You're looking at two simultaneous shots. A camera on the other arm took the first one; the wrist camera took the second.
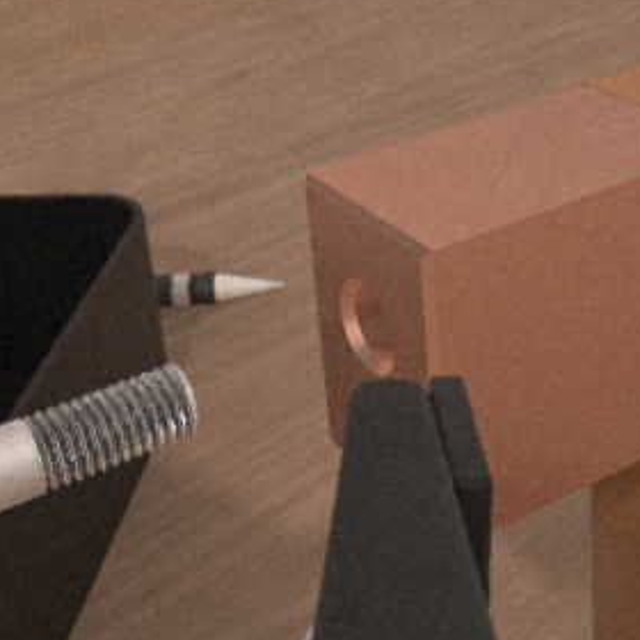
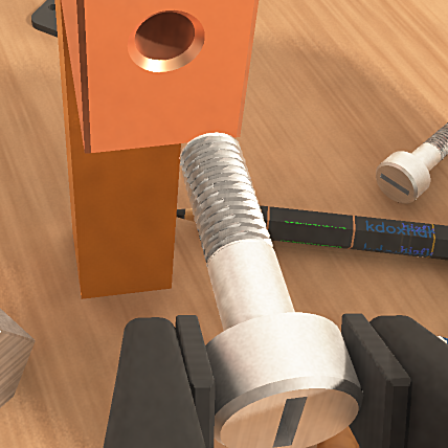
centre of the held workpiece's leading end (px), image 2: (209, 152)
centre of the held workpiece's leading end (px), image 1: (184, 398)
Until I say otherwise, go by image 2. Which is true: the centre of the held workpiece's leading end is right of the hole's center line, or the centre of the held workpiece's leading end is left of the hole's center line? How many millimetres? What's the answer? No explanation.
right, 1 mm
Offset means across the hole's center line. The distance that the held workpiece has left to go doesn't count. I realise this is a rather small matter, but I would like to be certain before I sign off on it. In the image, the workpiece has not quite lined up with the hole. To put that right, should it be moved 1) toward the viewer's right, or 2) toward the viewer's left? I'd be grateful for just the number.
2
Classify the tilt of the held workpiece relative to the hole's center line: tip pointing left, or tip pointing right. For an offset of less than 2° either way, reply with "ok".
ok
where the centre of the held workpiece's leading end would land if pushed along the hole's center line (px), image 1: (371, 326)
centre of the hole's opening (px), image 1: (366, 327)
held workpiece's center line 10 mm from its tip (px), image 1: (95, 431)
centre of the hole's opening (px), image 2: (166, 42)
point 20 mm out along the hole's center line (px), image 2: (193, 139)
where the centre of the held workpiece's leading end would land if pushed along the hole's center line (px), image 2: (175, 37)
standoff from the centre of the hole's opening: 23 mm
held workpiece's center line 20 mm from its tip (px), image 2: (247, 283)
